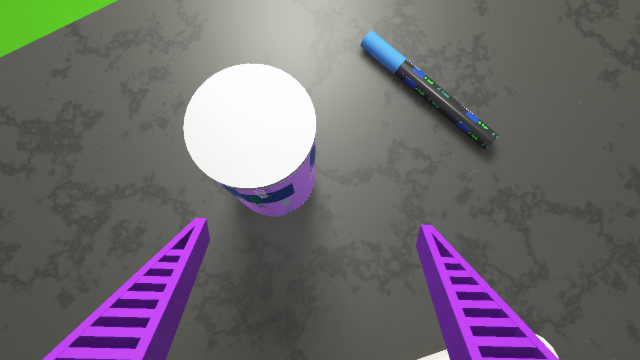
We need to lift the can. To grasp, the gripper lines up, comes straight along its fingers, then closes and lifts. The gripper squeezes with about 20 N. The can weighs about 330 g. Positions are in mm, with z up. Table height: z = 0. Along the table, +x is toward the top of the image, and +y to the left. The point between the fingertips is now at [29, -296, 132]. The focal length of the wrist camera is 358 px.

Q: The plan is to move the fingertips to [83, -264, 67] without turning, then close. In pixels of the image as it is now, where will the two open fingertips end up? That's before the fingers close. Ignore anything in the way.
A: [192, 152] and [335, 156]

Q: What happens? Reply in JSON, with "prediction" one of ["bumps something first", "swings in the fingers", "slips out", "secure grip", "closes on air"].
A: {"prediction": "secure grip"}

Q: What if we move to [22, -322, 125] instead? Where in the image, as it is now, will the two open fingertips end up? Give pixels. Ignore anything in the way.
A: [269, 244] and [472, 250]

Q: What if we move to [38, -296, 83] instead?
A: [233, 219] and [393, 224]

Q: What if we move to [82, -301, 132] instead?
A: [226, 116] and [422, 123]

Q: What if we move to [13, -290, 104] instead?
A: [210, 264] and [392, 269]

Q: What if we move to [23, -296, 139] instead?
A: [202, 242] and [424, 248]

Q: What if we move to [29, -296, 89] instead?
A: [230, 235] and [396, 239]

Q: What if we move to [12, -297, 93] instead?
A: [227, 266] and [400, 271]
